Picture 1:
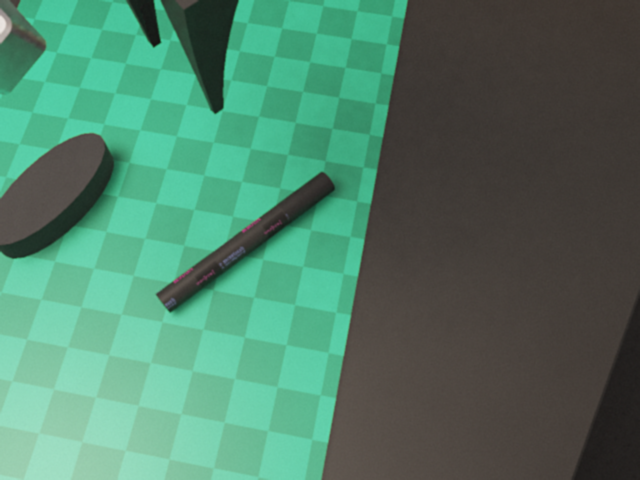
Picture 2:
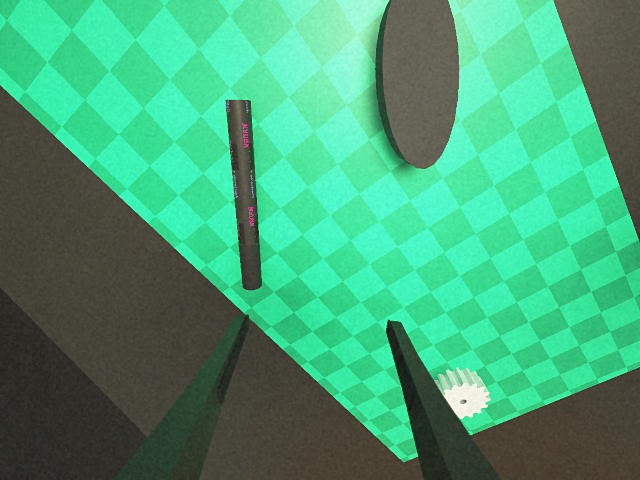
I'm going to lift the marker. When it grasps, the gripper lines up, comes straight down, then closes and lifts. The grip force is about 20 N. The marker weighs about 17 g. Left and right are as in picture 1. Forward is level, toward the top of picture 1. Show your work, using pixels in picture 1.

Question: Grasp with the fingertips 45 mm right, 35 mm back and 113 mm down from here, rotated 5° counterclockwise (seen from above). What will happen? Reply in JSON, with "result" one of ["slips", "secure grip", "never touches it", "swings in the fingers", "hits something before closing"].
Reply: Open fingertips: [248, 194] and [303, 244]
Their height above the table: 8 mm
Way in: clear.
The fingers overlap it by 8 mm from their tips.
Width at the pads: 16 mm
Once gripped, the pads press on it about 5° from head-on.
Weight: about 17 g
Center of mass: [248, 239], 24 mm horizontally from the middle of where it's gripped
The pads can hold that.
Answer: {"result": "secure grip"}
